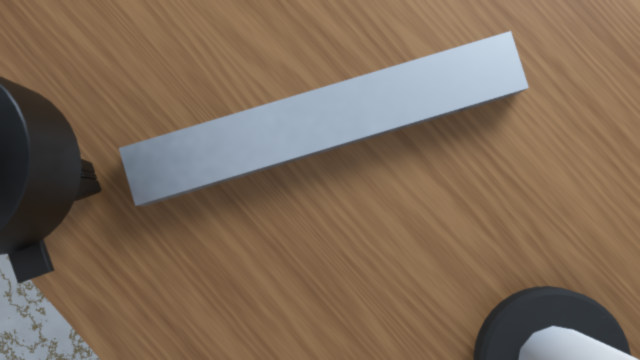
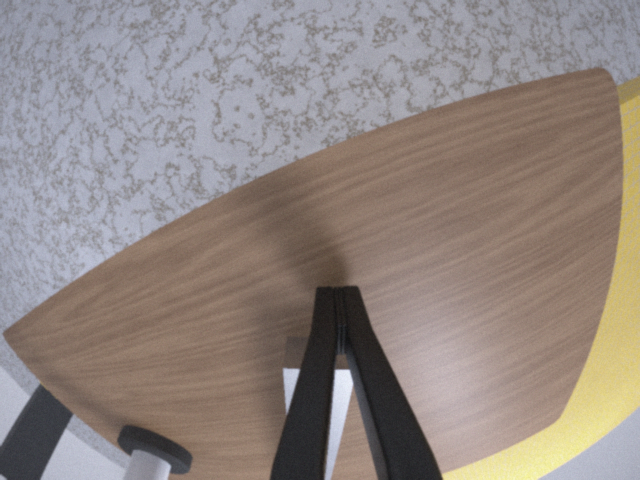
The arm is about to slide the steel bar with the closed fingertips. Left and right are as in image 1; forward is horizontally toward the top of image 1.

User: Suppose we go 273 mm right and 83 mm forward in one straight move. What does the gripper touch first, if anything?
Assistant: The steel bar
